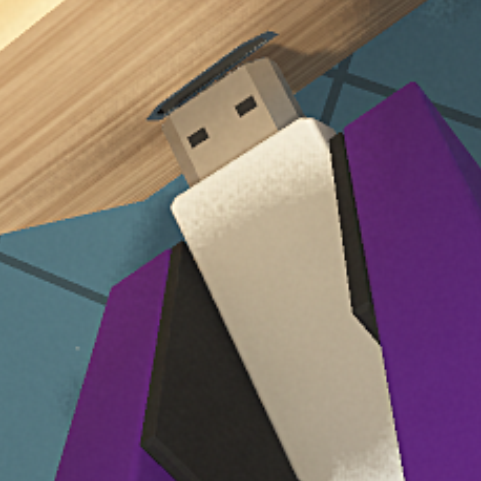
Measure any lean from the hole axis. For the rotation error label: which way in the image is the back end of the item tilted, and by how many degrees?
Left, 6°
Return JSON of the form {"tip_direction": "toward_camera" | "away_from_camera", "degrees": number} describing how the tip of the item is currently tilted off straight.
{"tip_direction": "away_from_camera", "degrees": 13}
